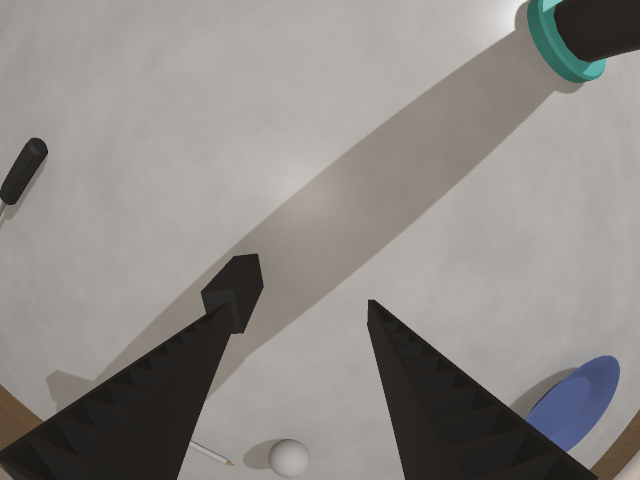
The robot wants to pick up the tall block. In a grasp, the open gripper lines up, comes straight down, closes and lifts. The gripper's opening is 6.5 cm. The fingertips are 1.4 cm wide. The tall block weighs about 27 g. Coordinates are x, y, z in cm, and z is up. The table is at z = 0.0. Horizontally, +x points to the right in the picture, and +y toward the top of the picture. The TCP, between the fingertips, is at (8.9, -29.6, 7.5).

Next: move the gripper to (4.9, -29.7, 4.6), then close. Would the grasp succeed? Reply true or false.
true

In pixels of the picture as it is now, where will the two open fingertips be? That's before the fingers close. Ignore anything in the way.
(180, 292) and (287, 293)

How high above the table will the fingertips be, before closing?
4.6 cm

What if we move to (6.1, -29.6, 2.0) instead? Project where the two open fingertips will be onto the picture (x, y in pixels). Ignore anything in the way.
(212, 276) and (310, 275)

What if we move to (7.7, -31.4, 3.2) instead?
(233, 310) and (335, 309)
